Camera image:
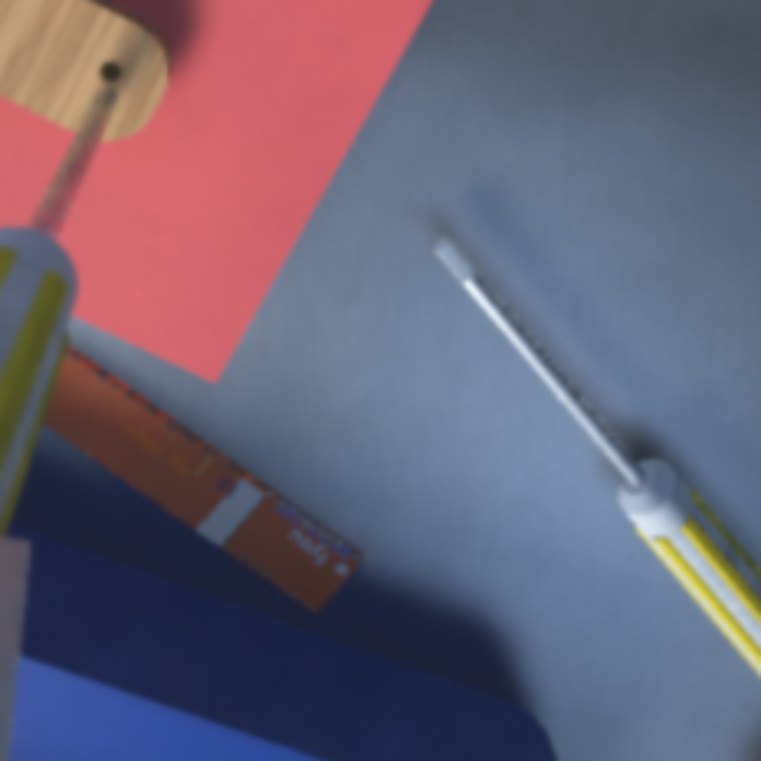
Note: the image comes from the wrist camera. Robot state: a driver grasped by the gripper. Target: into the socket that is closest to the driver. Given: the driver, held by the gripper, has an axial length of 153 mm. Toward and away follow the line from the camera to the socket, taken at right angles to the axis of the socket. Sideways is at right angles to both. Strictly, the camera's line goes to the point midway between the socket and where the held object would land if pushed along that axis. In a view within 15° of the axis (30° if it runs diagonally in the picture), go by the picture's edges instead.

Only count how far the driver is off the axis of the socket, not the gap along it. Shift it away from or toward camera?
Toward
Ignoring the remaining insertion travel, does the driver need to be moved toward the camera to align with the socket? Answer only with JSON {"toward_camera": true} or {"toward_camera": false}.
{"toward_camera": true}
